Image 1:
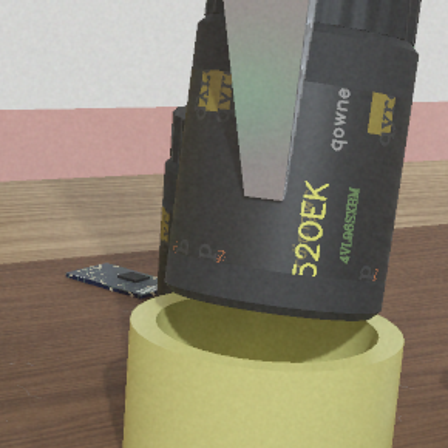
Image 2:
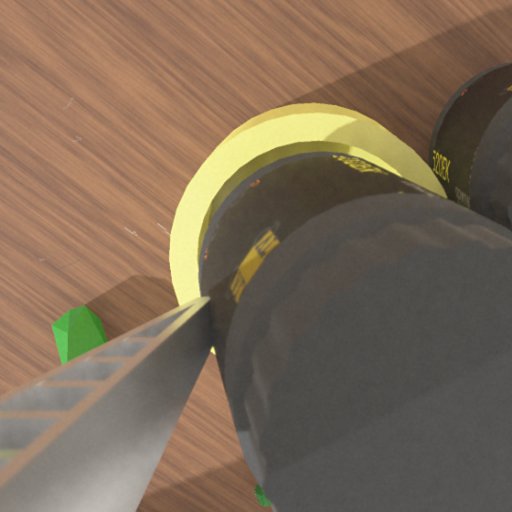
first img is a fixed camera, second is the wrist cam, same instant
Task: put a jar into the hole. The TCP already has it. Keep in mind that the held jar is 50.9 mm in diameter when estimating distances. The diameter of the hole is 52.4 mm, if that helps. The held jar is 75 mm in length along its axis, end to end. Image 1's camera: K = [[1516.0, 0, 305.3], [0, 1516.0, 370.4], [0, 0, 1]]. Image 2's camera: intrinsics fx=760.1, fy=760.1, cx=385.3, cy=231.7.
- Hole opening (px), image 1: (267, 326)
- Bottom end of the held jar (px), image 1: (272, 303)
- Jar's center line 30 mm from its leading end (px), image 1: (289, 175)
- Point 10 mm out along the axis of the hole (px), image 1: (271, 285)
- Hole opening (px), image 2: (317, 258)
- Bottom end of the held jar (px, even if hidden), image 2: (318, 267)
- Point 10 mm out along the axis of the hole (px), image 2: (318, 270)
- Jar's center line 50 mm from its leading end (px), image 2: (390, 354)
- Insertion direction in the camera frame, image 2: [-0.12, -0.22, 0.97]
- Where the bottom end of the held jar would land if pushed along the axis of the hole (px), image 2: (317, 260)
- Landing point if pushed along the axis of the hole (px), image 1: (270, 326)
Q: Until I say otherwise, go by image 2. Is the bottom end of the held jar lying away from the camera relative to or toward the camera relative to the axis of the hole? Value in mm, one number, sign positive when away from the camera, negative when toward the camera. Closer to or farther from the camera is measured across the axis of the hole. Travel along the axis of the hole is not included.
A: 0.6
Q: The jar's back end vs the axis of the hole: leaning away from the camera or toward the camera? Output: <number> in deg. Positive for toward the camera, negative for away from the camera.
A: -2
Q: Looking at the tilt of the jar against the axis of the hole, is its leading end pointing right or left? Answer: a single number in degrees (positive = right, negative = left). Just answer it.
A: -11
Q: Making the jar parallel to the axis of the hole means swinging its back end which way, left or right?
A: Left
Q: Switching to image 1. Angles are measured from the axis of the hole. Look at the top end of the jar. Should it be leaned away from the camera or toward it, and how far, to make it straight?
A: Toward the camera, 11 degrees
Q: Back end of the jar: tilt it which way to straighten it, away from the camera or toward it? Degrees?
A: Toward the camera, 11°
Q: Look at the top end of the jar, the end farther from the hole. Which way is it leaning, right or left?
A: Right
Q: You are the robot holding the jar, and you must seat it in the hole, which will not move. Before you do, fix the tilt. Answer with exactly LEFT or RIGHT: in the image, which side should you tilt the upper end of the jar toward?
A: LEFT
